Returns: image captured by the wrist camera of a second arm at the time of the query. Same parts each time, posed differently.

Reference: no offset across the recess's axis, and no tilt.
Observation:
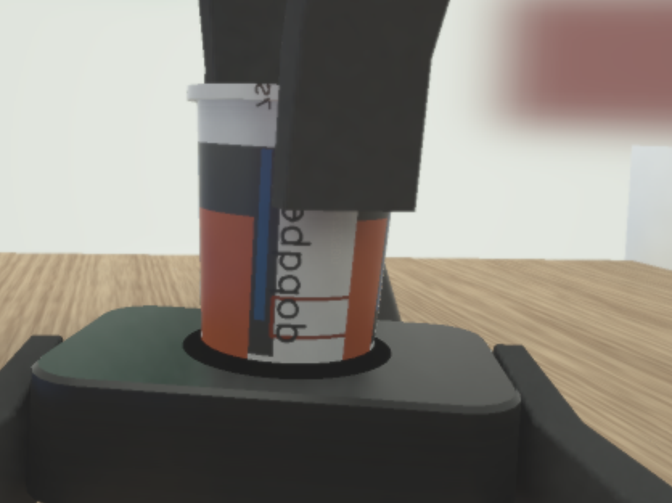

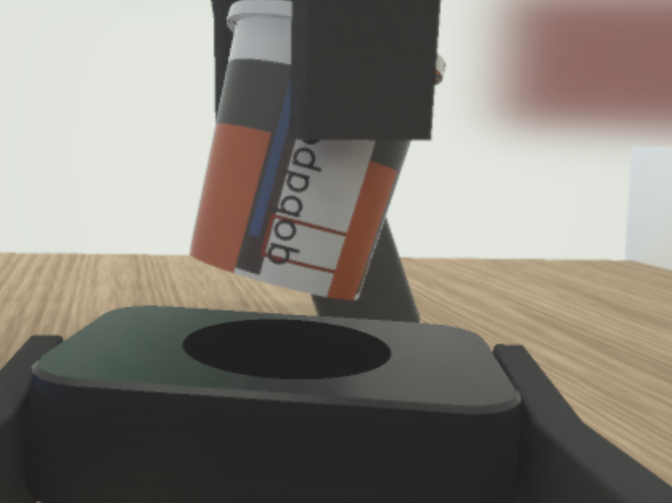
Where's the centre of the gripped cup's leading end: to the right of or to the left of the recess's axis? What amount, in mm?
left, 3 mm
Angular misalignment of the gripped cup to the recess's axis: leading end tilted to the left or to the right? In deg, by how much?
left, 12°
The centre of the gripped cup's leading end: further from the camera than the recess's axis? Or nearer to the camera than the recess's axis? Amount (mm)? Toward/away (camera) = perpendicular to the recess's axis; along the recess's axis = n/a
nearer, 1 mm
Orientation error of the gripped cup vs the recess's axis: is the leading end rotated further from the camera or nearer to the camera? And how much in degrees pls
nearer, 5°
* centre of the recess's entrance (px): [287, 345]
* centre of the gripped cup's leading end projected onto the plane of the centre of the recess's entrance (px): [270, 346]
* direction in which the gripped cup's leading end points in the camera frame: [-0.26, 0.96, -0.08]

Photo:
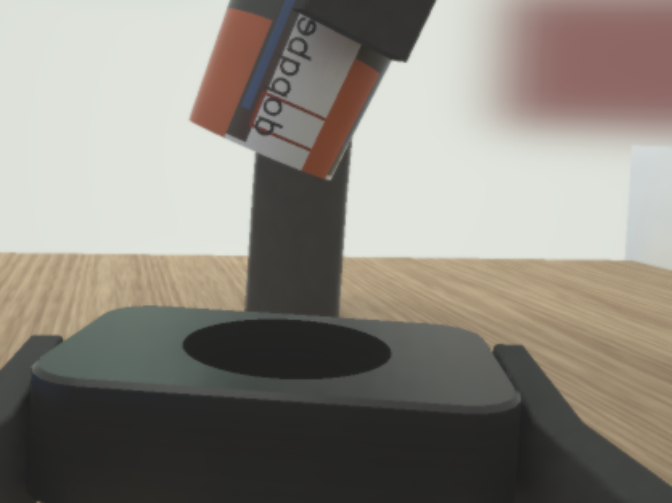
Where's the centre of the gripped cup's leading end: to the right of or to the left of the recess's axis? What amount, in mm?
left, 6 mm
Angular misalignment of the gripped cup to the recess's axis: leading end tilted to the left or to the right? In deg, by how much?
left, 20°
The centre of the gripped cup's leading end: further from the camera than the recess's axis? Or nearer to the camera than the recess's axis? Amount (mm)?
further, 15 mm
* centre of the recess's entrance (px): [287, 345]
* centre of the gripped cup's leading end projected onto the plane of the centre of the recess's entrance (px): [250, 318]
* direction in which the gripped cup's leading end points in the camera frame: [-0.40, 0.92, 0.01]

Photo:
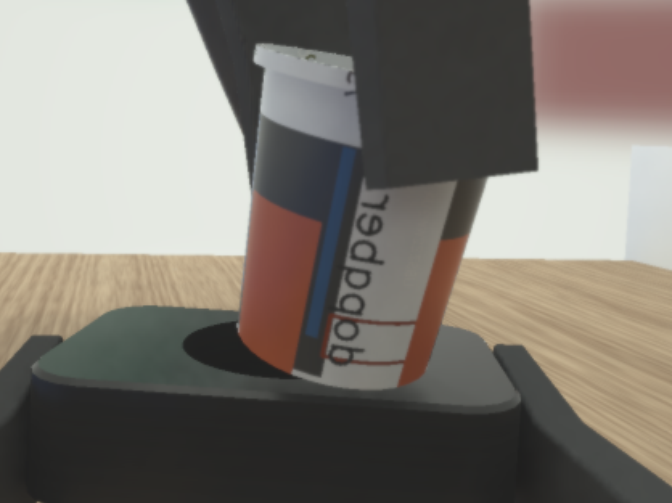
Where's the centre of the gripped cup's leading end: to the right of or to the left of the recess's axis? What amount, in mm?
right, 6 mm
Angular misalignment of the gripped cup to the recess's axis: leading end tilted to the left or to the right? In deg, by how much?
left, 8°
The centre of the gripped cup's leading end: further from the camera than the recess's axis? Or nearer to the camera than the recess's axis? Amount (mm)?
nearer, 12 mm
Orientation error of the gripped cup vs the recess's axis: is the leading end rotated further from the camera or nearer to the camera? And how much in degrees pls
further, 9°
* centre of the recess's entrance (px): [287, 345]
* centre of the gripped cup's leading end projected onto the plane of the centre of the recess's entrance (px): [331, 372]
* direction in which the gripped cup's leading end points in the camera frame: [-0.19, 0.97, 0.18]
